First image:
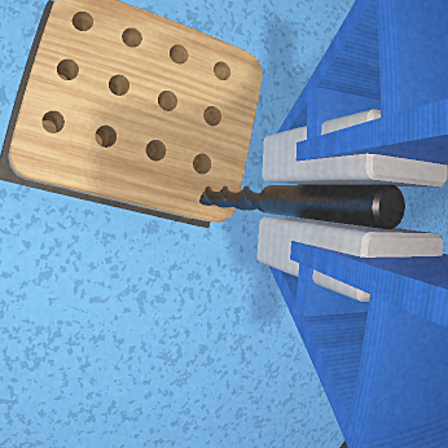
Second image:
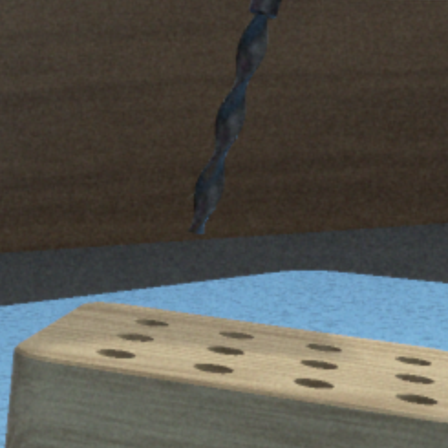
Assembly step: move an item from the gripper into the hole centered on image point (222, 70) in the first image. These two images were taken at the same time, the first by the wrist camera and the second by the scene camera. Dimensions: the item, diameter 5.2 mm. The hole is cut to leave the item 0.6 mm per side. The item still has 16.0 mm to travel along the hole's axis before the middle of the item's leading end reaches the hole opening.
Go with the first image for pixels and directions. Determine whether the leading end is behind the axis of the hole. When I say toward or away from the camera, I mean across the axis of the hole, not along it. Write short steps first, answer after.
The first image: leading end at [205, 195], hole at [222, 70]
The second image: leading end at [195, 232], hole at [116, 353]
Let g be the gap along the axis, d the offset away from the first image's camera, and s the offset downward in the first image
s ≈ 34.1 mm
In the first image it looks -17.9 mm out along the axis: 0.54 g + 0.82 d - 0.19 s = -17.9
In the second image it looks 23.9 mm out along the axis: 0.98 g - 0.07 d + 0.19 s = 23.9
Solving: g = 16.0 mm, d = -24.5 mm
=> no
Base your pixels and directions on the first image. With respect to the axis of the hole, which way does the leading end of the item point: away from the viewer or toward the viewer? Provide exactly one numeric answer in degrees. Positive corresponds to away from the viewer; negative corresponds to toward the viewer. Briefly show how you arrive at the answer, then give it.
Leading end at [205, 195]
50 mm back along its center line: [298, 201]
If it were straight, that would be at [339, 202]
The difference has a component of 38.2 px toward the viewer
At about 4.68 px/mm, that's 38.2 / 4.68 = 8.2 mm
Its back end leans asin(8.2 / 50) = 9° that way, so its leading end points away from the viewer
=> 9
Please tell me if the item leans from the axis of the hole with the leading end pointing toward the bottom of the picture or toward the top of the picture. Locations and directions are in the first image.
down
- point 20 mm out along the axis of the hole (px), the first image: [256, 55]
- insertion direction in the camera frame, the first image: [-0.39, -0.04, 0.92]
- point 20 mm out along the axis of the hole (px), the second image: [130, 227]
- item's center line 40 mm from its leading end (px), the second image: [261, 15]
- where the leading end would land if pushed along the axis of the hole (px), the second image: [185, 317]
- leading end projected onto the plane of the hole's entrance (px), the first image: [181, 194]
